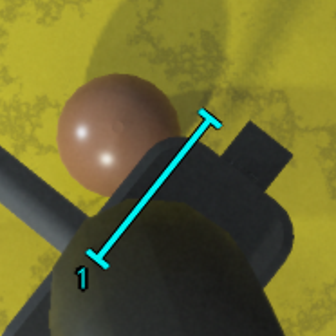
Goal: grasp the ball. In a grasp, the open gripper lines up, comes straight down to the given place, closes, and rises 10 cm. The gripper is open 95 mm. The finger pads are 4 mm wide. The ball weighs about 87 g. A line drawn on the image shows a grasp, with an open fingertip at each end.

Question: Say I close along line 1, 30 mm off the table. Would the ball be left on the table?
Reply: Yes
